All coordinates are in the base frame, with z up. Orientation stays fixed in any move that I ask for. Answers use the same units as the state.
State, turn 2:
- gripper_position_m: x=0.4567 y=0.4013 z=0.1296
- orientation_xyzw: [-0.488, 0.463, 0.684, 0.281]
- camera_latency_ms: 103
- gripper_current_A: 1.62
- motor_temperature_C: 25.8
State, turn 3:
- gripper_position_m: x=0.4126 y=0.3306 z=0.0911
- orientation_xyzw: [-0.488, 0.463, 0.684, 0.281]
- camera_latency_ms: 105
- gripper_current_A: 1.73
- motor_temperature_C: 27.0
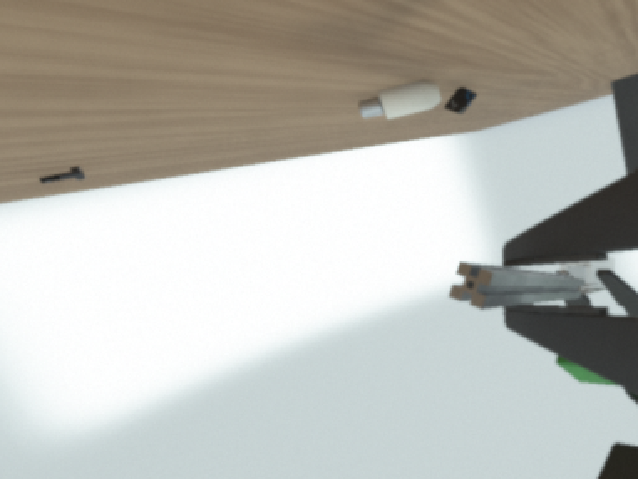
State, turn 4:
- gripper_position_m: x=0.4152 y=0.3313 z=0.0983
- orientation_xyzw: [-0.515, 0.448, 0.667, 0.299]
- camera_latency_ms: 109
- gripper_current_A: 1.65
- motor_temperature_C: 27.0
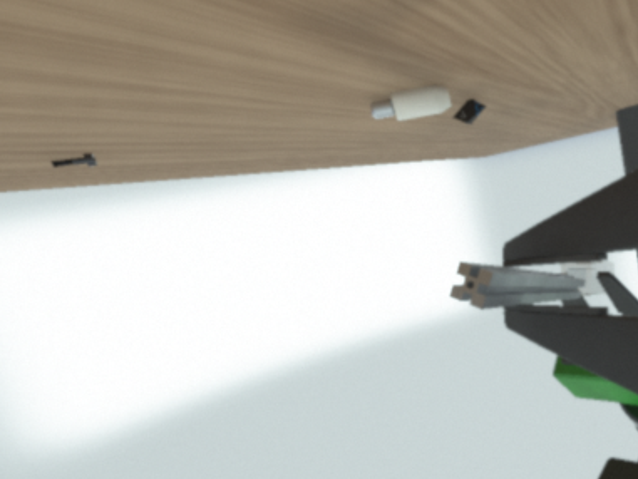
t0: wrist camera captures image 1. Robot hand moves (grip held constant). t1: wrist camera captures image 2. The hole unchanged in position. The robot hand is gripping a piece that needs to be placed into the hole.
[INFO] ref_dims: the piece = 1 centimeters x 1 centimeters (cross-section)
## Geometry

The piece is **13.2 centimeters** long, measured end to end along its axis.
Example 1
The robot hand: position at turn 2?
x=0.4567 y=0.4013 z=0.1296

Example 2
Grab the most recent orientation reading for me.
[-0.515, 0.448, 0.667, 0.299]

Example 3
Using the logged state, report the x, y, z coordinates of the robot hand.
x=0.4152 y=0.3313 z=0.0983
